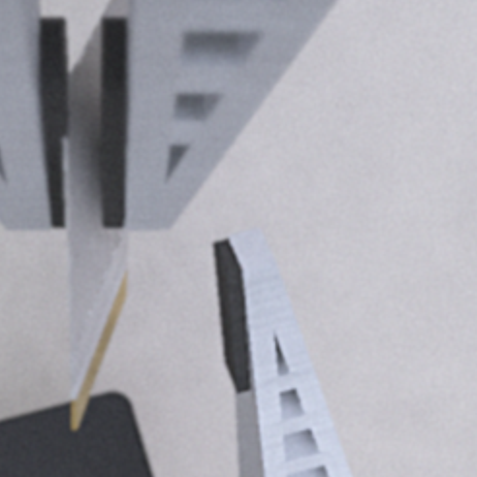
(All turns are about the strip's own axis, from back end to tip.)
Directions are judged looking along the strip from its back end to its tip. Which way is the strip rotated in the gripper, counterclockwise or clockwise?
clockwise
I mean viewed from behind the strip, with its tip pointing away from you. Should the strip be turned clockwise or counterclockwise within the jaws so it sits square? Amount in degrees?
14° counterclockwise
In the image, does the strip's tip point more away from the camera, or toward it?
away
